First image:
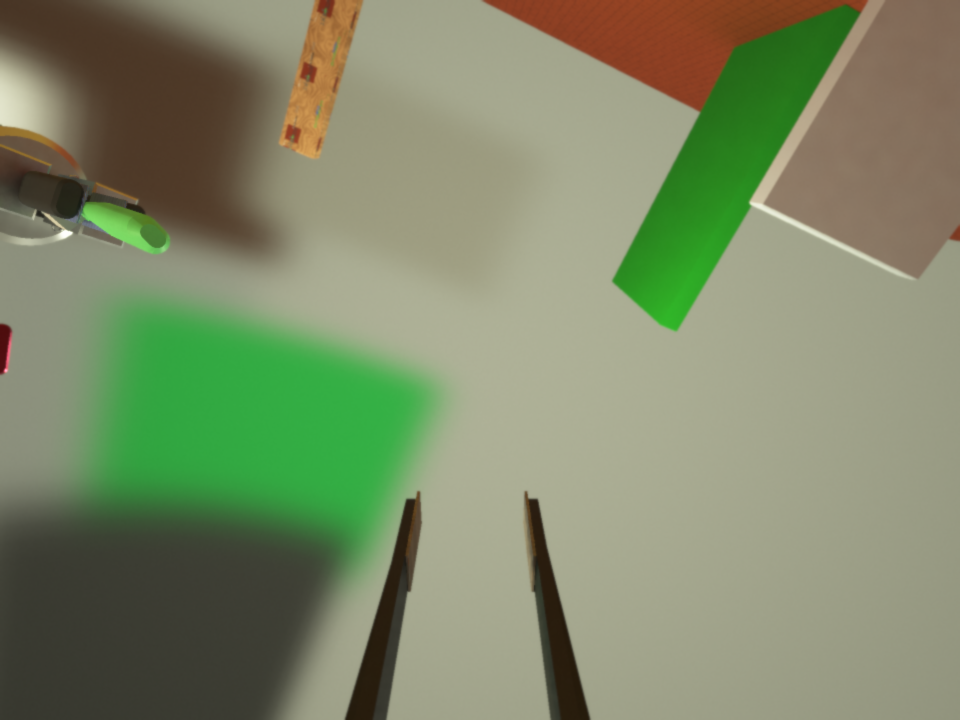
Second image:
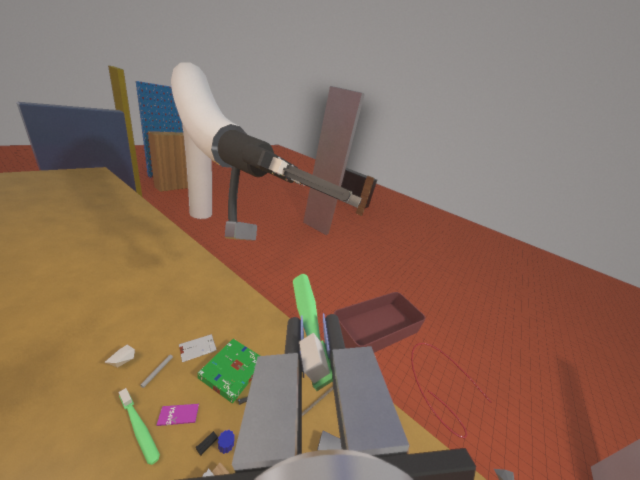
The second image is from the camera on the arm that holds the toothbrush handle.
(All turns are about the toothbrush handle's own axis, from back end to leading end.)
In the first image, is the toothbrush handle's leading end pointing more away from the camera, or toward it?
toward
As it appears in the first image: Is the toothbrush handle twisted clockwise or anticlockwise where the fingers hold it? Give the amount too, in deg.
28.4° clockwise
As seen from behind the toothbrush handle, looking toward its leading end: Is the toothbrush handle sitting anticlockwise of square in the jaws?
yes
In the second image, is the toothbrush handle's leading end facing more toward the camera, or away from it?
away
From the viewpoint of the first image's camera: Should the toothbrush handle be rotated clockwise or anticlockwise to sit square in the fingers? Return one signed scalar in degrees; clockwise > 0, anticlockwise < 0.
-28.4
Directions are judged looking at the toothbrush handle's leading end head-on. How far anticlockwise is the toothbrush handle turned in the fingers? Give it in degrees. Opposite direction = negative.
-28.4
